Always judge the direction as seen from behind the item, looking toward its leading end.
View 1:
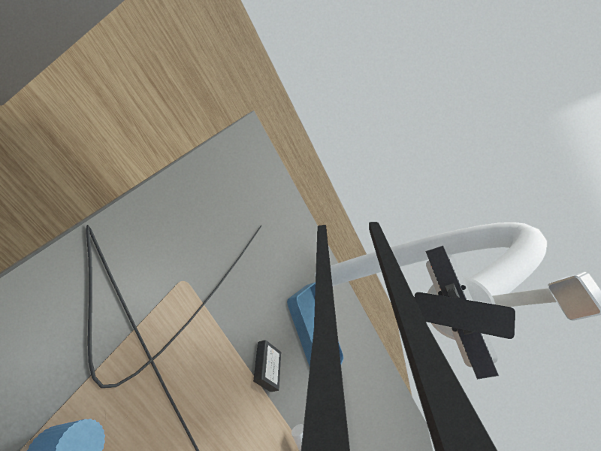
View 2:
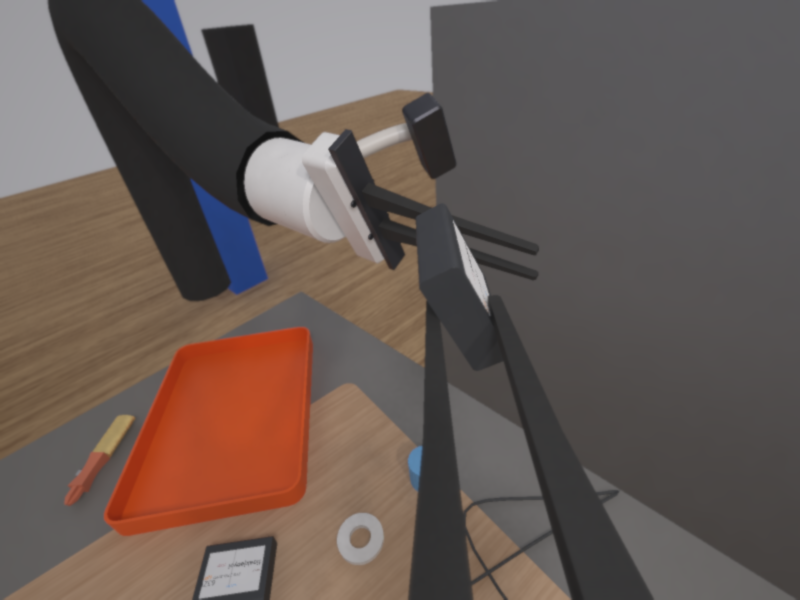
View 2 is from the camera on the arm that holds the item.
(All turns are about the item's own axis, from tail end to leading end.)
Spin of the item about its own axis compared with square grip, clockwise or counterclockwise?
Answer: counterclockwise
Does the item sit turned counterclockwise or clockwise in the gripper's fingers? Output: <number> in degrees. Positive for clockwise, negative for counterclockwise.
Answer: -25.7
